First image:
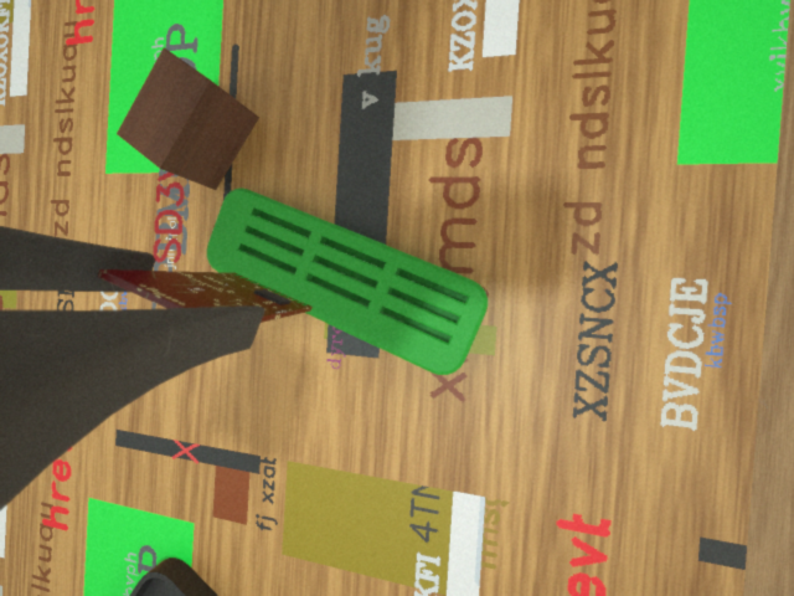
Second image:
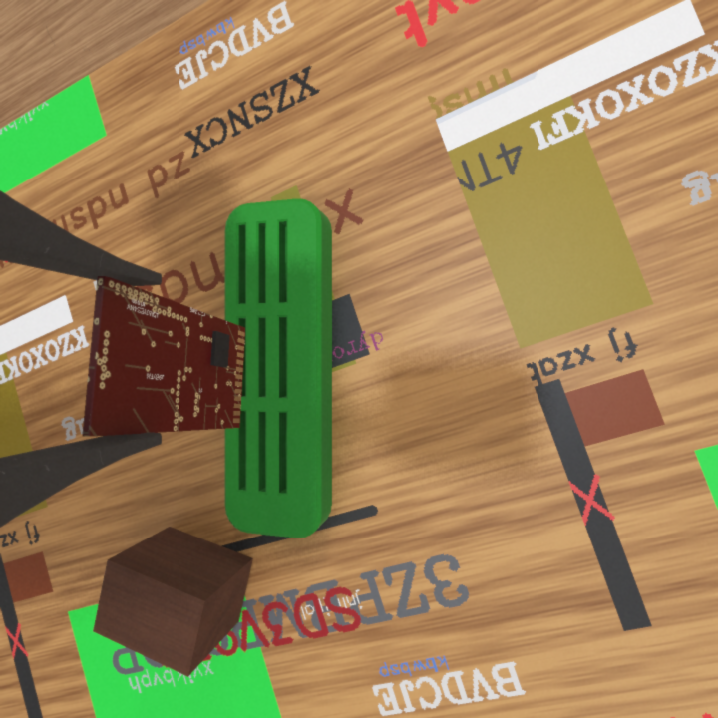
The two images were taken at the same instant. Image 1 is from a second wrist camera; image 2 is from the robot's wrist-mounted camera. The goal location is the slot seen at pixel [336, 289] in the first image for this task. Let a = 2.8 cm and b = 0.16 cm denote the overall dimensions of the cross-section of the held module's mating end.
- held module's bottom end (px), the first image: [272, 291]
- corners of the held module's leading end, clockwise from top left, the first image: [235, 272], [312, 306], [311, 311], [233, 277]
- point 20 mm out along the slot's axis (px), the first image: [315, 288]
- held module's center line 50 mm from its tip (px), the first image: [162, 299]
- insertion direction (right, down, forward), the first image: [0.25, 0.00, 0.97]
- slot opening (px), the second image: [282, 357]
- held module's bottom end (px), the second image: [240, 377]
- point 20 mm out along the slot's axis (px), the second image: [256, 357]
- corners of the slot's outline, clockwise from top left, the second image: [278, 316], [285, 316], [285, 397], [278, 397]
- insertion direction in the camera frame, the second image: [0.25, 0.00, 0.97]
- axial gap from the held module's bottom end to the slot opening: 37.0 mm
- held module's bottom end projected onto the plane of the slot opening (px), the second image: [292, 373]
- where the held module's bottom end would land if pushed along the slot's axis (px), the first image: [321, 293]
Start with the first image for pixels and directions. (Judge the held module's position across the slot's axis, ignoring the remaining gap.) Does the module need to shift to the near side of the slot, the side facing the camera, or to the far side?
near
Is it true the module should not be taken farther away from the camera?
Yes
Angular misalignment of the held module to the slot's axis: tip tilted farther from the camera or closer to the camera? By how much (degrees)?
farther, 6 degrees
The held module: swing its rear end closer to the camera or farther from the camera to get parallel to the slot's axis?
farther
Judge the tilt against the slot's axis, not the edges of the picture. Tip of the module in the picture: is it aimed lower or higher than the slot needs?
higher
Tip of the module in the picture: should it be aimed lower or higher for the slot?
lower
